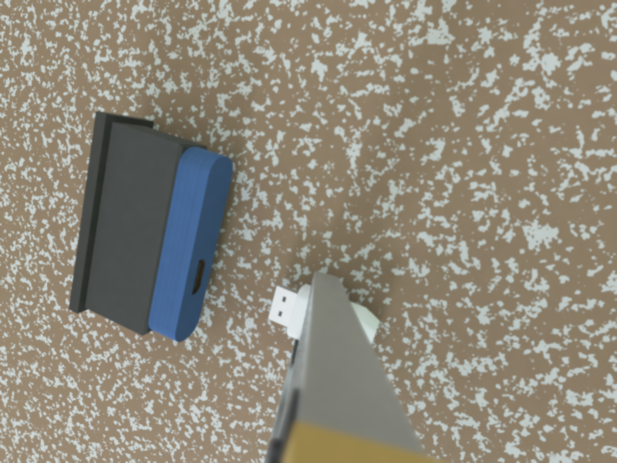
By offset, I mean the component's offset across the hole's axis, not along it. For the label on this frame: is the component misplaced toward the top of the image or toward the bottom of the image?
Top

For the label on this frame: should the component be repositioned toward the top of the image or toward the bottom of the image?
Bottom

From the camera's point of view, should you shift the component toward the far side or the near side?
The near side

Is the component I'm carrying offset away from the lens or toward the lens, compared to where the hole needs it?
It's offset away from the lens.

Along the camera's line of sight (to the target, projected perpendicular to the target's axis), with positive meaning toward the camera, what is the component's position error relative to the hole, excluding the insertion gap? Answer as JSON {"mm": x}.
{"mm": -6}
